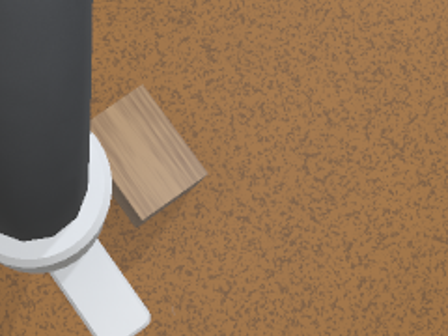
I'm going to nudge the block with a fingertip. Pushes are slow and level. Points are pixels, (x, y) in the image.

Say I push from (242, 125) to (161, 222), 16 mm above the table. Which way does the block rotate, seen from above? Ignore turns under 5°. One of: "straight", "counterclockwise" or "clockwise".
clockwise
